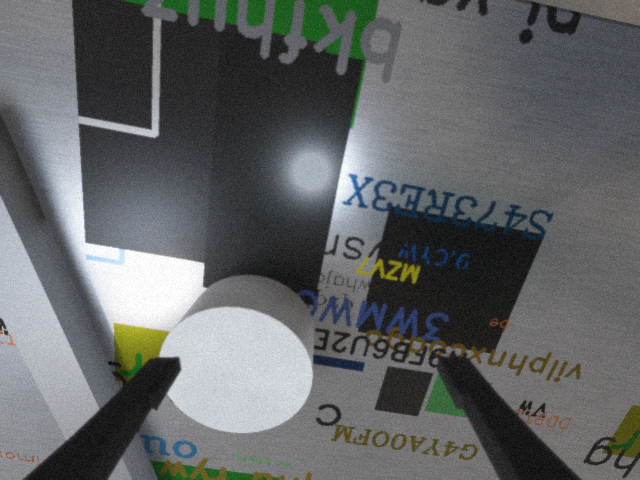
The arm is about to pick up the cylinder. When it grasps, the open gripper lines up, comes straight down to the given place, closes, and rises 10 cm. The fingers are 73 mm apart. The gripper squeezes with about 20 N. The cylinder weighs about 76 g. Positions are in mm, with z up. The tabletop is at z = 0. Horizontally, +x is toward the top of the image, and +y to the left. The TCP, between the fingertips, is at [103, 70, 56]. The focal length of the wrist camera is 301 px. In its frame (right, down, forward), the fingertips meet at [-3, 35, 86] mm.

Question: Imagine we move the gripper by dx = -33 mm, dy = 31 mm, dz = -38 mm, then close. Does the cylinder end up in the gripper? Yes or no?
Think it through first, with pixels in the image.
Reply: Open fingertips: [160, 365] and [326, 364]
Their height above the table: 18 mm
Way in: clear.
The fingers overlap it by 11 mm from their tips.
Width at the pads: 60 mm
Once gripped, the pads press on it about 5° from head-on.
Weight: about 76 g
Center of mass: [244, 351], 4 mm horizontally from the middle of where it's gripped
The pads can hold that.
Answer: Yes

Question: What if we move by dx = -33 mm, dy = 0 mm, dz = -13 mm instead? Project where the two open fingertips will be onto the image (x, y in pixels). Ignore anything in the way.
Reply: [210, 413] and [412, 413]

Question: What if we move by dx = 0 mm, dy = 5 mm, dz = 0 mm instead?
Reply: [164, 363] and [419, 363]

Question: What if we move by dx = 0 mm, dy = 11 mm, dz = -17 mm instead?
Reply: [169, 328] and [385, 328]

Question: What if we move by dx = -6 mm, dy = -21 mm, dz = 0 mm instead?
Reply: [257, 380] and [508, 379]

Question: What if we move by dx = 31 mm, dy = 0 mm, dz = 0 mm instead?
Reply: [164, 263] and [450, 262]
